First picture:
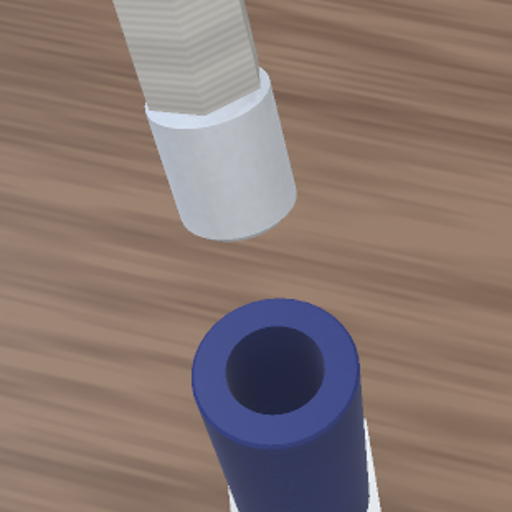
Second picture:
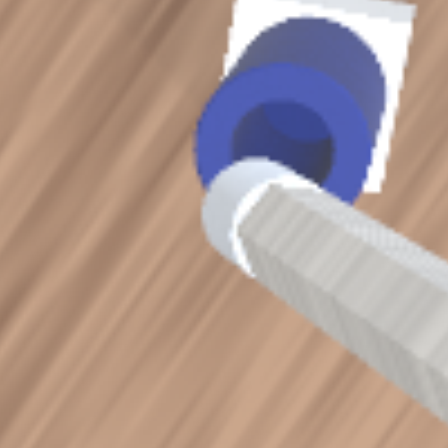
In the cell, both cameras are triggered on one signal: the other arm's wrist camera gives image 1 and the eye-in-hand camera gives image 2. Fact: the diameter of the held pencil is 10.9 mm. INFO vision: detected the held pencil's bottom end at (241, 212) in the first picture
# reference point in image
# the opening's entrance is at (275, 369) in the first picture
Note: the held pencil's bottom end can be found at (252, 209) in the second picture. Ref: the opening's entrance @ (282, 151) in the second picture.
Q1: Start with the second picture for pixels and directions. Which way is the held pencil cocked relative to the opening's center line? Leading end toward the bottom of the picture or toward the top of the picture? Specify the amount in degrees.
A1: 0 degrees

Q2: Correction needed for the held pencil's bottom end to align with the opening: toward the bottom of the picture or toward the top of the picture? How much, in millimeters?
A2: 0.1 mm up
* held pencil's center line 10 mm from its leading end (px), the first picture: (214, 117)
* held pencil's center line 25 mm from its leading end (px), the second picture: (323, 257)
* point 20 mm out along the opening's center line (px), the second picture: (267, 184)
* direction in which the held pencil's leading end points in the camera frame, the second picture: [-0.41, -0.17, 0.89]
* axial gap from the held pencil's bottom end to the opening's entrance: 32.8 mm
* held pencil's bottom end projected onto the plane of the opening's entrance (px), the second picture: (279, 152)
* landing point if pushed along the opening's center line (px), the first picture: (277, 372)
